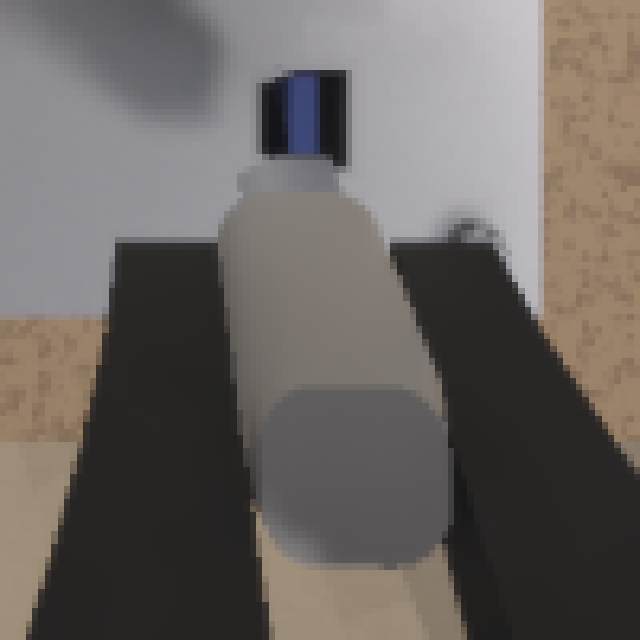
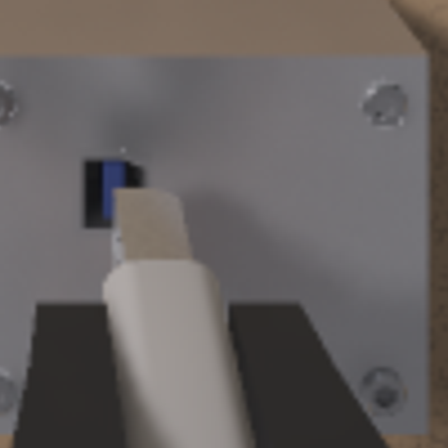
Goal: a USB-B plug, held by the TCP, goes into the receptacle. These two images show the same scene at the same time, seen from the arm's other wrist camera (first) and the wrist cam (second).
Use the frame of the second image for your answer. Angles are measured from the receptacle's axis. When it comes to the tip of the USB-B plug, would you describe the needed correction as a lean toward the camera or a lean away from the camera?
Away
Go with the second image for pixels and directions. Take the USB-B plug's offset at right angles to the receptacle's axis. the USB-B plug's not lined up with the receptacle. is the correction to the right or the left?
to the left
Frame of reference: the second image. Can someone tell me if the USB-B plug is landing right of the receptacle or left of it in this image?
It's landing right of it.
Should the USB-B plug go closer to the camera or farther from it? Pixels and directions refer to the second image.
Farther
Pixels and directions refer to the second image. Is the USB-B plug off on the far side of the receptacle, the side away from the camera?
No
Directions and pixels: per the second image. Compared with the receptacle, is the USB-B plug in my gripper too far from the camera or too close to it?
It's too close to the camera.
